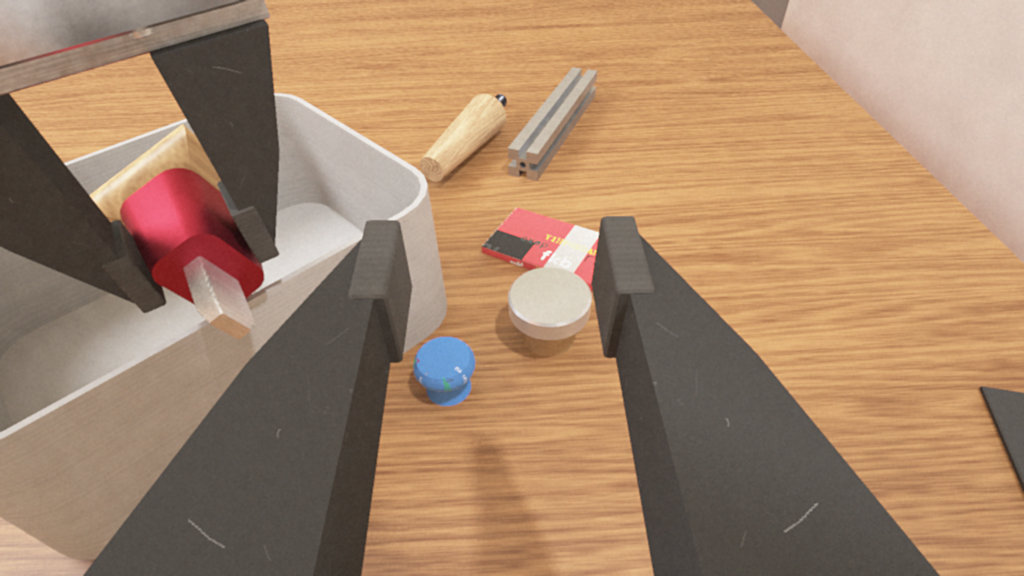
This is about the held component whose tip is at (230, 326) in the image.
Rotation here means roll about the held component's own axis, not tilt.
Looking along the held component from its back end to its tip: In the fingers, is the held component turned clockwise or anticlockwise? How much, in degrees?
clockwise, 19°

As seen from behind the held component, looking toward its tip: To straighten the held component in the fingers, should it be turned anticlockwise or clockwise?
anticlockwise

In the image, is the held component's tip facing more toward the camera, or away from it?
toward
